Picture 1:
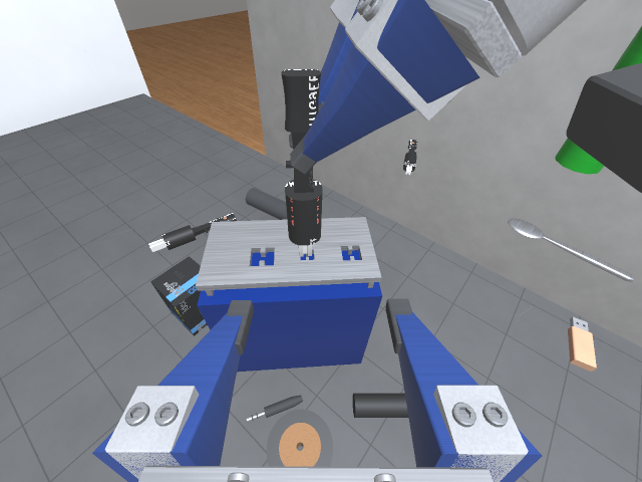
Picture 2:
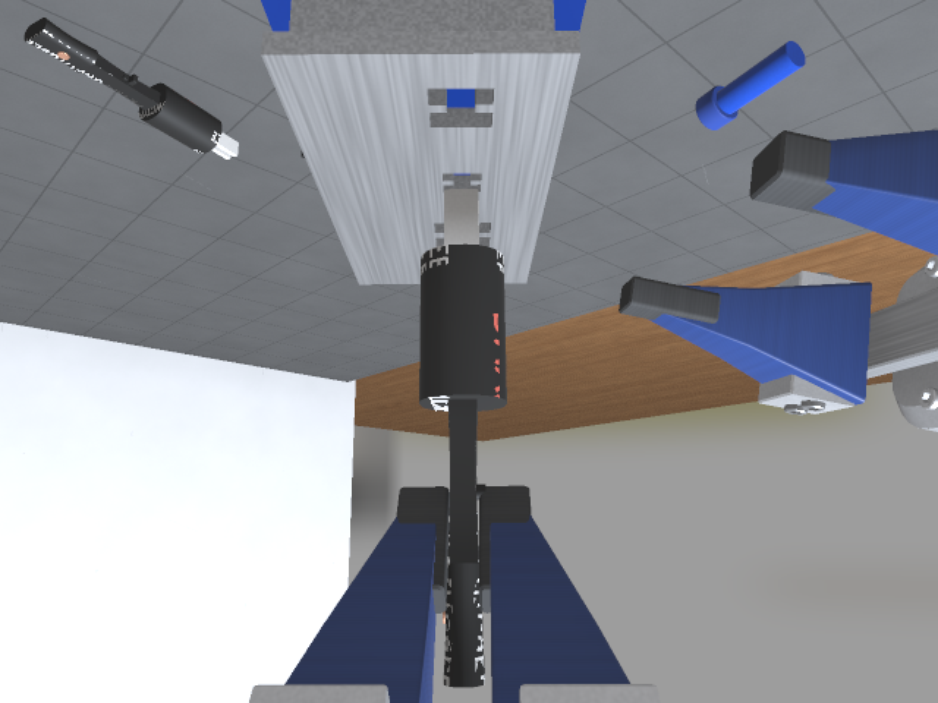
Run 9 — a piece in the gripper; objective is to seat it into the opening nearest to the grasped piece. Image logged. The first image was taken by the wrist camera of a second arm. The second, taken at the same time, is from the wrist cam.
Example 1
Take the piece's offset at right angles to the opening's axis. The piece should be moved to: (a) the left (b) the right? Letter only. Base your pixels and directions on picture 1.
b
